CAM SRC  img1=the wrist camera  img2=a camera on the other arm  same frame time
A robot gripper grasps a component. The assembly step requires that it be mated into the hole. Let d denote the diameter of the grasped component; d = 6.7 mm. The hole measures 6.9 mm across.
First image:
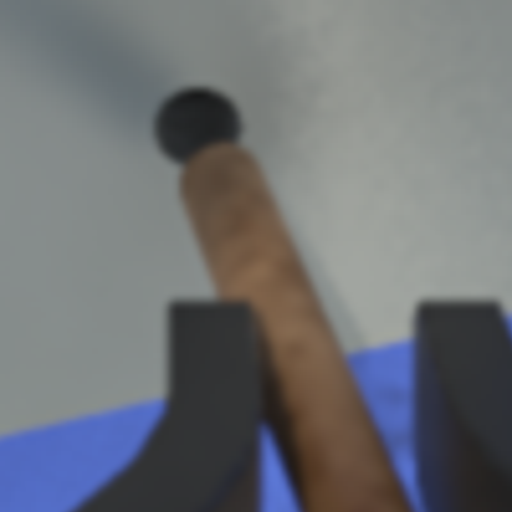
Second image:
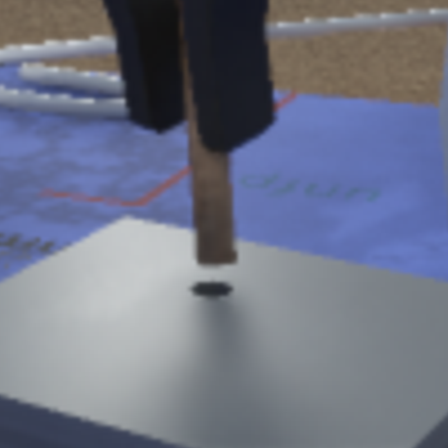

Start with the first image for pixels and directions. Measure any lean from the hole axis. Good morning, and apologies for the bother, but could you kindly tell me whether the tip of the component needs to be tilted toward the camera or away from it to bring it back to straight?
Away
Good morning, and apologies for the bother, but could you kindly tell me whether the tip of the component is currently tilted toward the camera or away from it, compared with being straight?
Toward
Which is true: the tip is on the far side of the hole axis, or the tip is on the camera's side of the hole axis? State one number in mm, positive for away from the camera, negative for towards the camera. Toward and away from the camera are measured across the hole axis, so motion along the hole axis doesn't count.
3
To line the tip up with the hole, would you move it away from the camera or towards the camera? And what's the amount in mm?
3 mm towards
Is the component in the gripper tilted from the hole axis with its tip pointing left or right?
left
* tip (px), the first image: [220, 182]
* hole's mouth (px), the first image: [197, 128]
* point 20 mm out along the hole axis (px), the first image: [210, 269]
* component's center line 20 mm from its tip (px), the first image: [292, 357]
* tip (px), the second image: [216, 262]
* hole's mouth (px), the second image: [211, 289]
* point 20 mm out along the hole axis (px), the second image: [211, 171]
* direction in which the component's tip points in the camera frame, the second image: [0.07, 0.99, 0.13]
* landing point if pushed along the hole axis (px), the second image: [216, 281]
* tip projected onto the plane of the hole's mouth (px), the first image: [218, 159]
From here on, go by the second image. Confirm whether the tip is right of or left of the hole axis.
right
